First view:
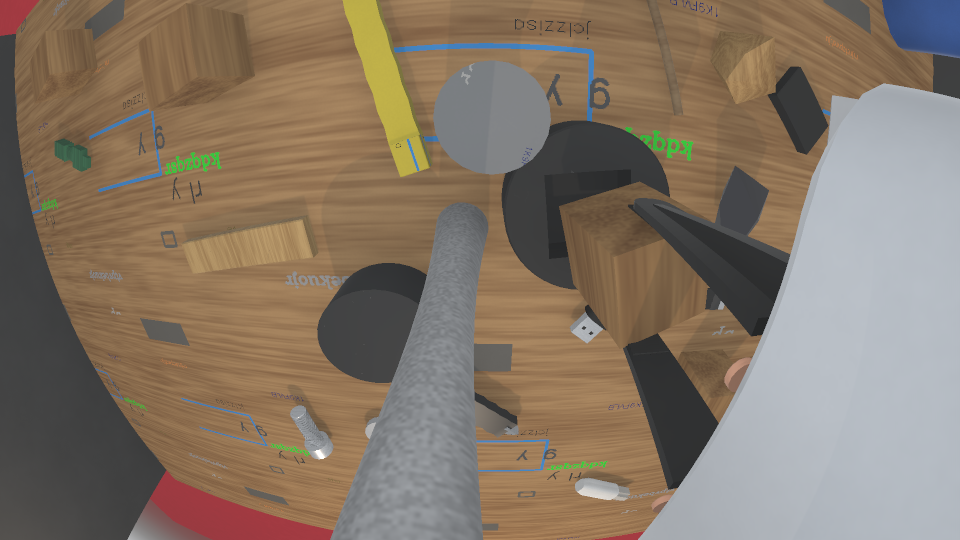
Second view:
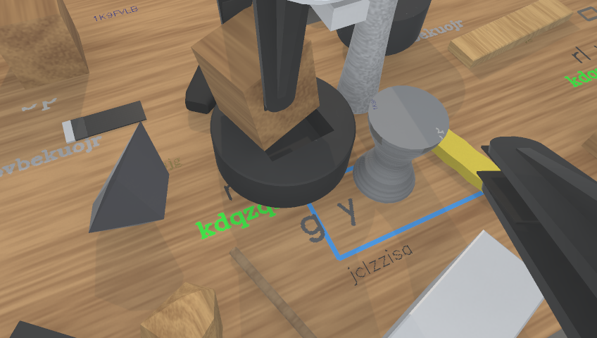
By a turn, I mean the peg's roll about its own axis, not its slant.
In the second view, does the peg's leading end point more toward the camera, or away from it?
away

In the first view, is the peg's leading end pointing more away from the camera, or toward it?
away

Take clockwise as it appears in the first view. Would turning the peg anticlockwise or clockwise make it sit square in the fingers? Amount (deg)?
15° clockwise

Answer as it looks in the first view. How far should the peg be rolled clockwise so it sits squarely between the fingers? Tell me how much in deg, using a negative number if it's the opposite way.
15
